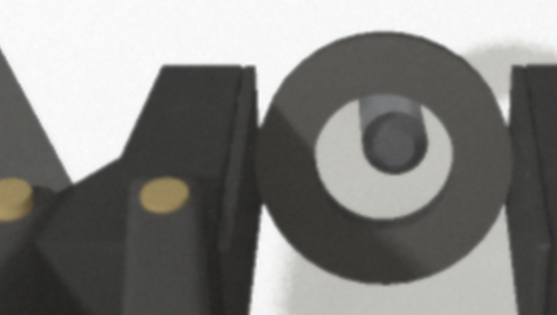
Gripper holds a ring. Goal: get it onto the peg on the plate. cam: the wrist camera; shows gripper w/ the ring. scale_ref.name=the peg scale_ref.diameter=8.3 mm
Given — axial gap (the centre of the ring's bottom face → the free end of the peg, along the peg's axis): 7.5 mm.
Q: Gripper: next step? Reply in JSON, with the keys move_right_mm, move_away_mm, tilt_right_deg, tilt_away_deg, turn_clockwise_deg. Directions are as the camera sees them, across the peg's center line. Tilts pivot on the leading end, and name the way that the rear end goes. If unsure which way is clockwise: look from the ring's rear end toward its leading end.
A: {"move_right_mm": 1.5, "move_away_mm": 2.1, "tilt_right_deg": 2, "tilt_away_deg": 4, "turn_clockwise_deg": 0}
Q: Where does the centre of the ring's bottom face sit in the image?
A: x=383, y=152
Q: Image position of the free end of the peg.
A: x=395, y=148
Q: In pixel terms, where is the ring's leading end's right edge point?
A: x=508, y=137
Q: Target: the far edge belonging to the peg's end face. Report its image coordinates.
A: x=398, y=165
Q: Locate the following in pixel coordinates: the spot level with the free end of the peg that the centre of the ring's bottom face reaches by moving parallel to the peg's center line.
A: x=381, y=133
